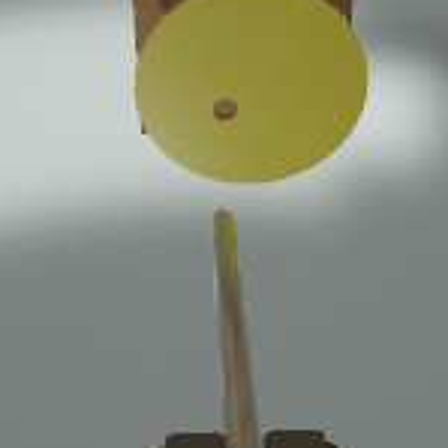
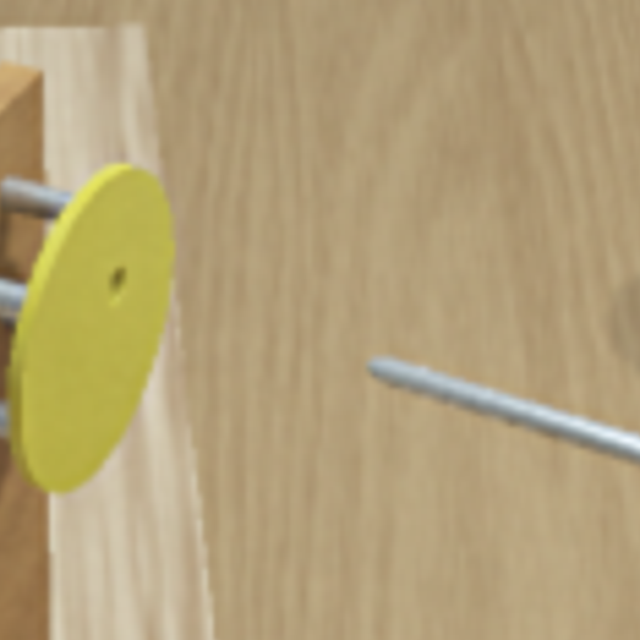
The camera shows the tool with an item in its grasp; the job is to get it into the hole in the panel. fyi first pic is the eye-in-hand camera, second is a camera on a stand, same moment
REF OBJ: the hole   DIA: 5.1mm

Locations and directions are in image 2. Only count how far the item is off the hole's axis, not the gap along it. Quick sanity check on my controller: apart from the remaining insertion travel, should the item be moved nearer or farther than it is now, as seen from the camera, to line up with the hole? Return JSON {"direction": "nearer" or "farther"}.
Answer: {"direction": "nearer"}
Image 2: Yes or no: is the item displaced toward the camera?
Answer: No
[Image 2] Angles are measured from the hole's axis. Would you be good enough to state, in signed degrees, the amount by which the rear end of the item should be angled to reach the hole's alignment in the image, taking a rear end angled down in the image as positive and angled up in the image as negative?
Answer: -2°
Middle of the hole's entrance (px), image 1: (224, 109)
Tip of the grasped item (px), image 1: (221, 213)
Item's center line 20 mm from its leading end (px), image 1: (229, 300)
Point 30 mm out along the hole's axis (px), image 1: (235, 200)
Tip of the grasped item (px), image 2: (369, 365)
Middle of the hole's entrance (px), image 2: (117, 285)
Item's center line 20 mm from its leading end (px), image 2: (500, 407)
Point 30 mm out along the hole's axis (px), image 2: (306, 336)
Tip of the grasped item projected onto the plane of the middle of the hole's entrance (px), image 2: (125, 299)
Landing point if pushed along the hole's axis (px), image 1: (211, 93)
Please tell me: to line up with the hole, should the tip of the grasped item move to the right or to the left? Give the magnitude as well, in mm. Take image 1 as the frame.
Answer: Right, 2.5 mm
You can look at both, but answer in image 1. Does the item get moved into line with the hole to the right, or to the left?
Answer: right
